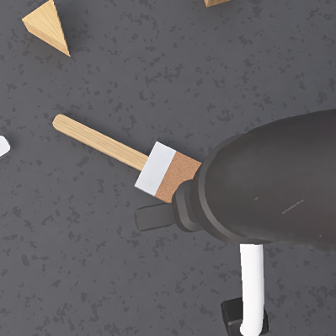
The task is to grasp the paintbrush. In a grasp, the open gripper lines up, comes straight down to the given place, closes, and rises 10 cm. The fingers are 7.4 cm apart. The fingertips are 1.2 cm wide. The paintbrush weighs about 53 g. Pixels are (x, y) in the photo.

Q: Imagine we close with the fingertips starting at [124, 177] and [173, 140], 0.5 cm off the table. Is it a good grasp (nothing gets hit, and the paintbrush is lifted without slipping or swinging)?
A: Yes.
